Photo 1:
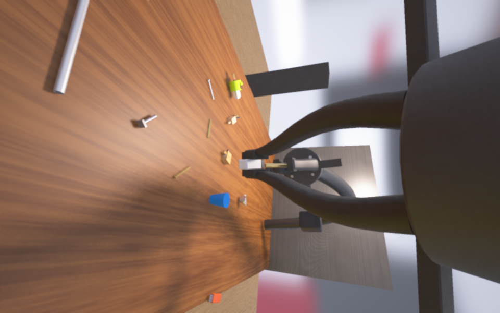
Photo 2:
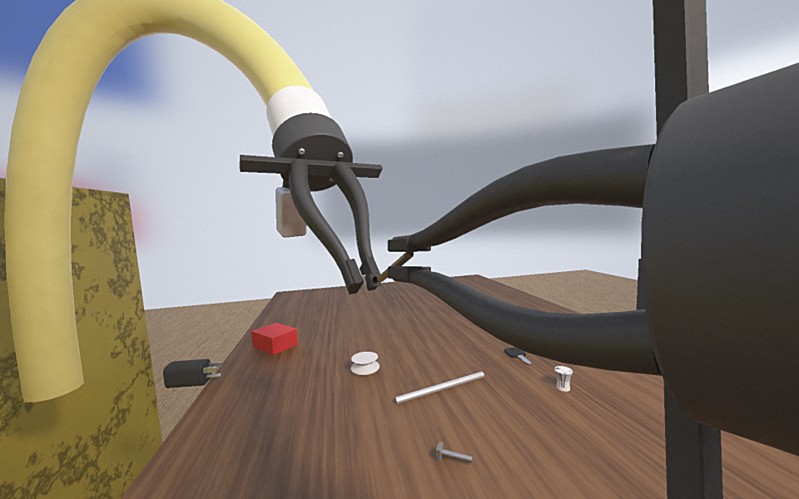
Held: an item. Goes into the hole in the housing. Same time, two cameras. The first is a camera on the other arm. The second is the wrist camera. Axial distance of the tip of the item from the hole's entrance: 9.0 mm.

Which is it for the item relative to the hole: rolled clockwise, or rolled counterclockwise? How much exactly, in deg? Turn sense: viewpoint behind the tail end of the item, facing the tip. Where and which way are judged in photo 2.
Can't tell exactly from this view: probably between 46 deg clockwise and 7 deg clockwise. A closer look or another angle would help.

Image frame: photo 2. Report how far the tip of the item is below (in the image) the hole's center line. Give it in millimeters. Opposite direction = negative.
0

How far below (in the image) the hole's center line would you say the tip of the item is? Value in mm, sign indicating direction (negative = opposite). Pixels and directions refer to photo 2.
0

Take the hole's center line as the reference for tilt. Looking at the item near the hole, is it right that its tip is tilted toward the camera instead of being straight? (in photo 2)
No
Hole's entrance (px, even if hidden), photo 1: [260, 163]
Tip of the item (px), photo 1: [264, 165]
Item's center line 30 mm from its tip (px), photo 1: [282, 165]
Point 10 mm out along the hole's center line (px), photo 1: [265, 163]
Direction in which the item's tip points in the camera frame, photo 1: [-0.73, -0.04, -0.68]
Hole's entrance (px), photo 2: [375, 280]
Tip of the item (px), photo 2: [380, 279]
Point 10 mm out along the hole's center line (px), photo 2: [382, 279]
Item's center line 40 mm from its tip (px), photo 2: [410, 253]
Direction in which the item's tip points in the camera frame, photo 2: [-0.45, 0.42, 0.79]
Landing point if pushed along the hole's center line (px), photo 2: [373, 280]
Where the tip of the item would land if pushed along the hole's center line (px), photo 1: [260, 165]
